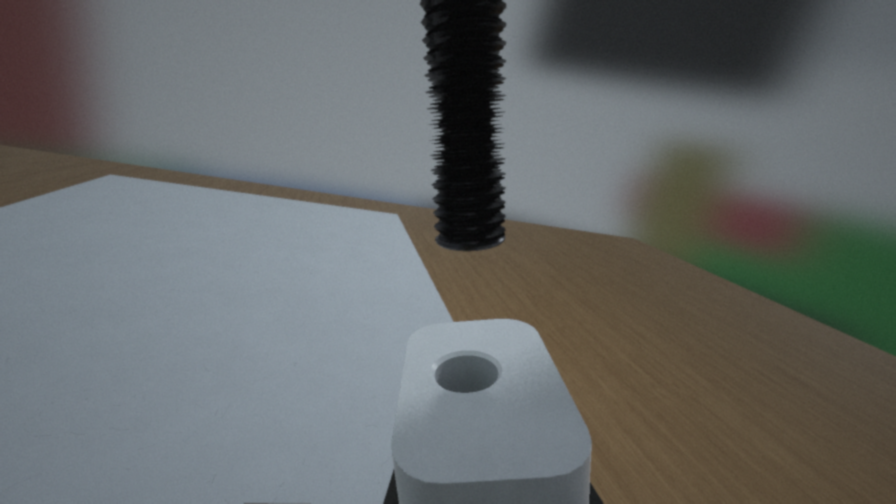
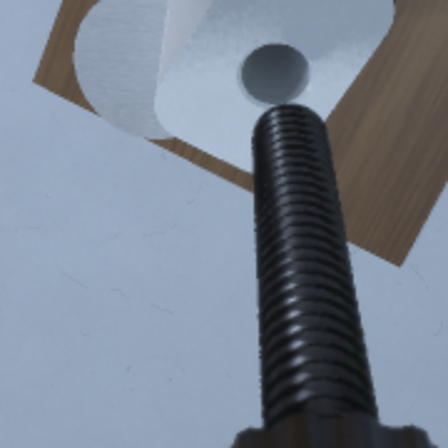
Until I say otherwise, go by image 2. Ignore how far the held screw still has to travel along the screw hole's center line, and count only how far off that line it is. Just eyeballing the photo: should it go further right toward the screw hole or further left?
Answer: It should go further left.
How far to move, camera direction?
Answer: 5.3 mm away from the camera.
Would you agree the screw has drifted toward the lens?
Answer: Yes
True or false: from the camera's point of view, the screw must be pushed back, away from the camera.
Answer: True
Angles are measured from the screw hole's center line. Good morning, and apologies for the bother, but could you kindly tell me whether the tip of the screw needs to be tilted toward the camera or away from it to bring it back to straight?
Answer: Toward
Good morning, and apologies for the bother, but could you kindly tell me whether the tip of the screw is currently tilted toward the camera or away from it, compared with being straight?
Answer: Away
